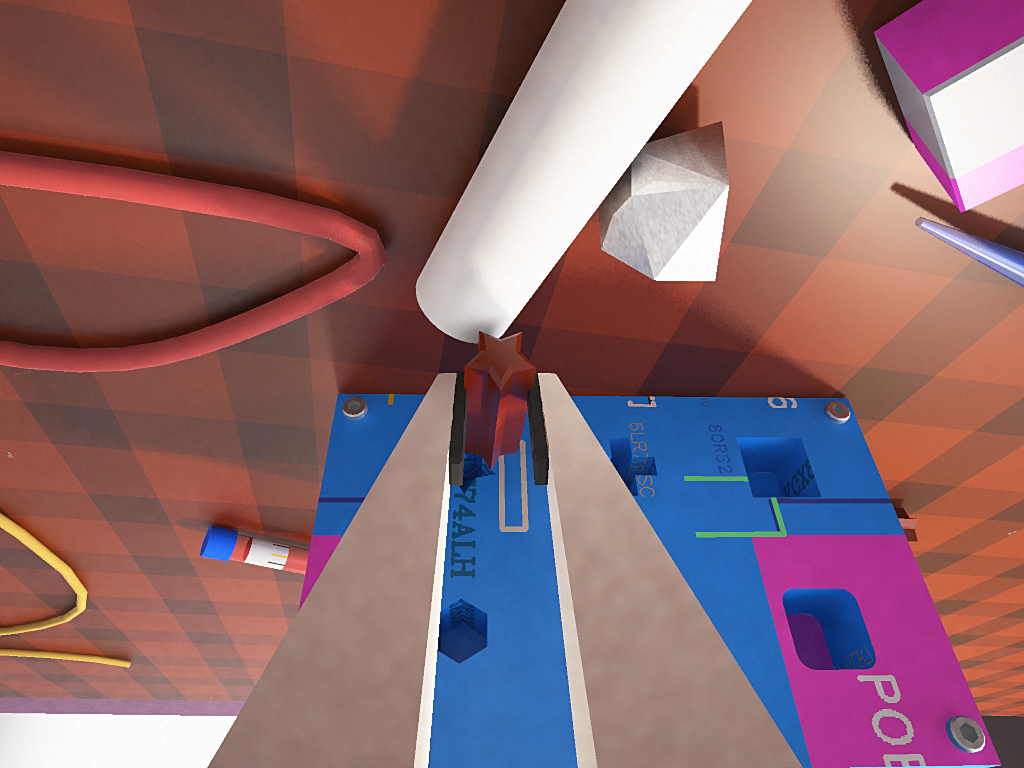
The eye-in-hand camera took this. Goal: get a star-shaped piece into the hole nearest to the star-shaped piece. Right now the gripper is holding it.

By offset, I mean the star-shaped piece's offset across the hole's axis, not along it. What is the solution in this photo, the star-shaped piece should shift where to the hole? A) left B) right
A
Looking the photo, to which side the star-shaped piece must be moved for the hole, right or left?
Left
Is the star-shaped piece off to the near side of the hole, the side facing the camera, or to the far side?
far
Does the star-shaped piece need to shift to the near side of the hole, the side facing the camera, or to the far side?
near
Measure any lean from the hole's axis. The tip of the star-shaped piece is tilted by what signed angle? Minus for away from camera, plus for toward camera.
-10°
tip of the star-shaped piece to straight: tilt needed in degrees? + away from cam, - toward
-10°
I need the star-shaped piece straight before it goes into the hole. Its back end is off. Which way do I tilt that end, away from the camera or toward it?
Away from the camera.
